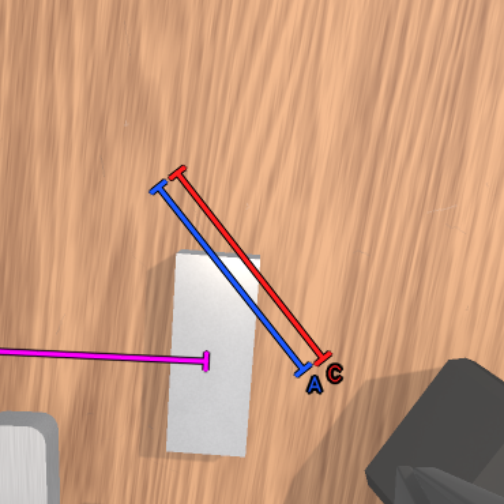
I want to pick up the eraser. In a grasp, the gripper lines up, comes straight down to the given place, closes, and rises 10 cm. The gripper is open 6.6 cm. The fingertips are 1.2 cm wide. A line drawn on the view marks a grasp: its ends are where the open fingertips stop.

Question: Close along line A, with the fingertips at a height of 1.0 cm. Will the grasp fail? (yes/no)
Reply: yes
